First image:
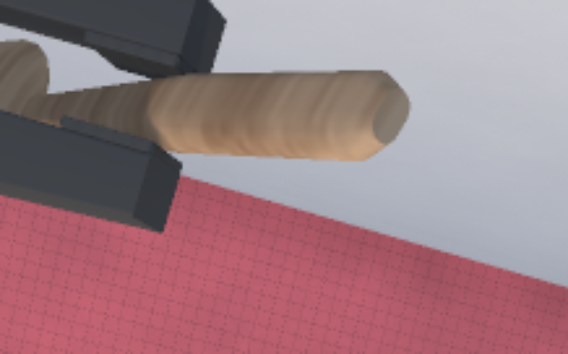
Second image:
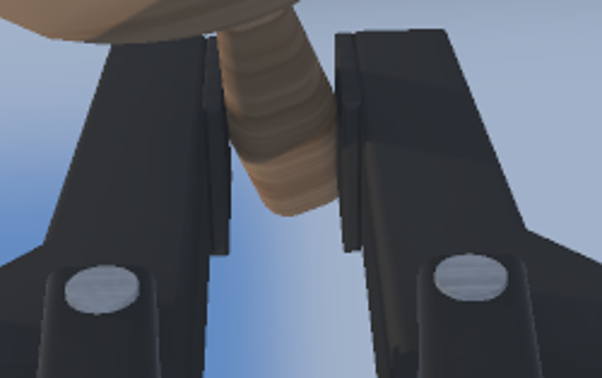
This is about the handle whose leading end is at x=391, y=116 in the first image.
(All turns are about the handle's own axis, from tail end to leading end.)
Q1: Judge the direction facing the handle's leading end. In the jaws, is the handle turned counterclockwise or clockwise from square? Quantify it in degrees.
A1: 18° clockwise
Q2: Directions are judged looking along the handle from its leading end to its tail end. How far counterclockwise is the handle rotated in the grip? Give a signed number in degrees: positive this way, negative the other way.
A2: -18
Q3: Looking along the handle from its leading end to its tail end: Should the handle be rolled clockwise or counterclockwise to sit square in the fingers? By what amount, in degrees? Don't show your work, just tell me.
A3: 18° counterclockwise
